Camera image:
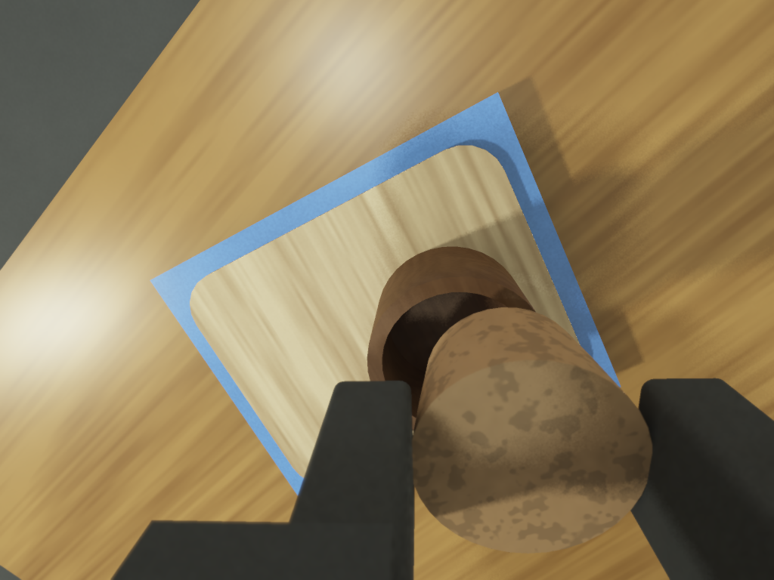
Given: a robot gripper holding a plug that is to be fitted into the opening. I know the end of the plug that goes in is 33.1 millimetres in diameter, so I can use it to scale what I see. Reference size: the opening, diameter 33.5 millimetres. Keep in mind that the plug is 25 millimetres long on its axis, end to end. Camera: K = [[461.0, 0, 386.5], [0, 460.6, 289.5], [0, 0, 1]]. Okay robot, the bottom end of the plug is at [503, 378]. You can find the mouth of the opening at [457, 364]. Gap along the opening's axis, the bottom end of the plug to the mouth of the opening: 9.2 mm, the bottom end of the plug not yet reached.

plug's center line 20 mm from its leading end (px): [521, 444]
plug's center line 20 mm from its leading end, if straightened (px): [525, 441]
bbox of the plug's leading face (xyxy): [426, 307, 582, 442]
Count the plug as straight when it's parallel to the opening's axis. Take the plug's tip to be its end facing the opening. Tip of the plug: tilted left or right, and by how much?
Right by 2°
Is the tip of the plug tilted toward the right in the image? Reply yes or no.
yes
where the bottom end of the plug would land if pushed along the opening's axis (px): [495, 357]
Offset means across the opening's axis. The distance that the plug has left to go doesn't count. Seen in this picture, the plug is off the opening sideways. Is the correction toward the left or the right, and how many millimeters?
Toward the left, 8.3 mm
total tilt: 2°
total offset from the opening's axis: 8.3 mm
